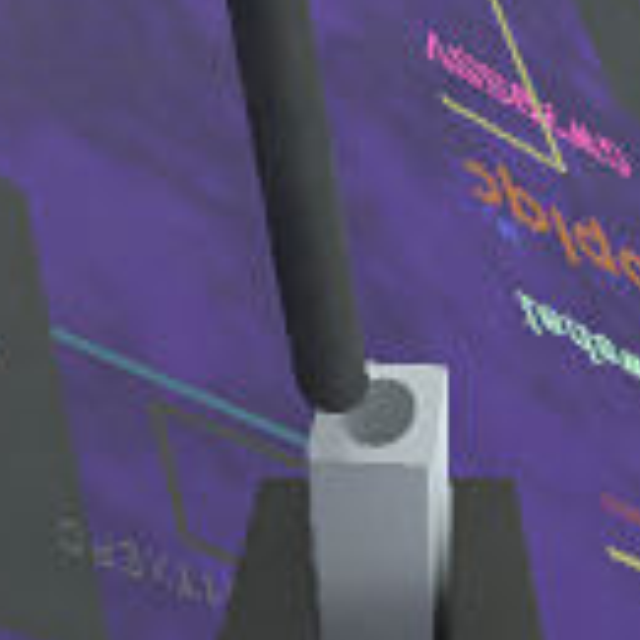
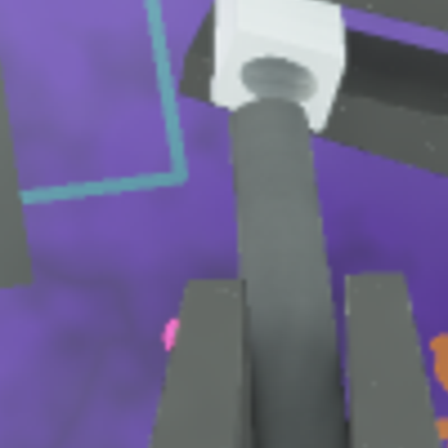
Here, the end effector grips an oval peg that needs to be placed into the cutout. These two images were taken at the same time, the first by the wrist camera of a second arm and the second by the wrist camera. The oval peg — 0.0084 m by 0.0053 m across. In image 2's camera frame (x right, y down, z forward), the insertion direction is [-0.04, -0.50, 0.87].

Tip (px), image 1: (331, 378)
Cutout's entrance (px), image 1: (378, 411)
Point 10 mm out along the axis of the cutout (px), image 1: (374, 298)
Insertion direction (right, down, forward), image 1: [0.02, 0.79, 0.62]
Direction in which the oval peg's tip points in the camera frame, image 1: [0.10, 0.74, 0.67]
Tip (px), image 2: (268, 118)
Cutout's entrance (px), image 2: (278, 80)
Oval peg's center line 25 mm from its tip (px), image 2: (282, 251)
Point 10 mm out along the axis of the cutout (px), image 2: (279, 121)
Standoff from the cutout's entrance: 2.7 mm
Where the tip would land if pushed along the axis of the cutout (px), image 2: (268, 107)
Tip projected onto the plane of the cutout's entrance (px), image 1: (333, 408)
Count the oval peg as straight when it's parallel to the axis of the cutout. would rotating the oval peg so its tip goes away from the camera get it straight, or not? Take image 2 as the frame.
yes
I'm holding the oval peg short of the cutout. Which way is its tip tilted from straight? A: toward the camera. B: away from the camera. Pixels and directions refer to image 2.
A
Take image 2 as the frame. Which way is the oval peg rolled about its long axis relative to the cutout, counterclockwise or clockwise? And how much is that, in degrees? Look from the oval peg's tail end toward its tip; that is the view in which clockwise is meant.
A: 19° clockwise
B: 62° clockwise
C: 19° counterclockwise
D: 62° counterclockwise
C
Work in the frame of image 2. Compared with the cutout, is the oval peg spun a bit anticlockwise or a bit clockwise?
anticlockwise
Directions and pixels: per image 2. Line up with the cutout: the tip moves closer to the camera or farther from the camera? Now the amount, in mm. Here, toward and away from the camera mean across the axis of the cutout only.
3.2 mm closer
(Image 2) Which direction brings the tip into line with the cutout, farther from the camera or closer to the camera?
Closer
